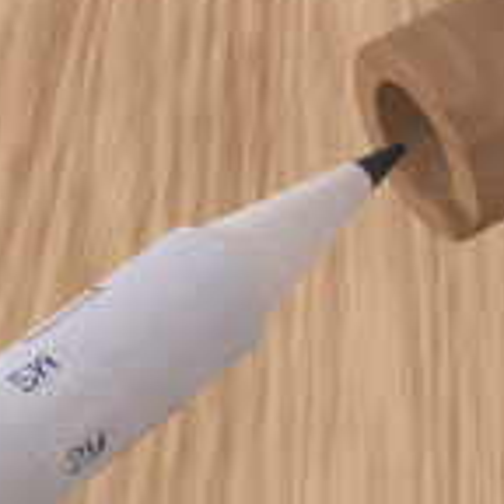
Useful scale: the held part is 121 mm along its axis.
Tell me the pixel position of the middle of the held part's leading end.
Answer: (401, 147)
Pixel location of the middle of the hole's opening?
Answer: (413, 143)
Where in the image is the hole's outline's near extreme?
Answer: (436, 131)
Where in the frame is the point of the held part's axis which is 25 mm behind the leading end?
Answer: (276, 241)
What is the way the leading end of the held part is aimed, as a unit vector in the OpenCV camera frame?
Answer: [0.63, -0.42, 0.66]
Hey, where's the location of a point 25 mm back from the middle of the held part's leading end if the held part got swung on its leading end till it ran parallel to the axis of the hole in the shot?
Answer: (243, 230)
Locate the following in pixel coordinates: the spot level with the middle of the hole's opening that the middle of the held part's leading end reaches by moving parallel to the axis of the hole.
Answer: (412, 141)
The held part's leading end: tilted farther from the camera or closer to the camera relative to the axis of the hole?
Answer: Farther
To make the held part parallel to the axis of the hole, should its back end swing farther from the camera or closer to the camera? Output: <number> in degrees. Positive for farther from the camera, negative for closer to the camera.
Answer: 16
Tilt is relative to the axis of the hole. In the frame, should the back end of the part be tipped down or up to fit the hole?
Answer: up
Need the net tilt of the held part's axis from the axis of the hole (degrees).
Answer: 18
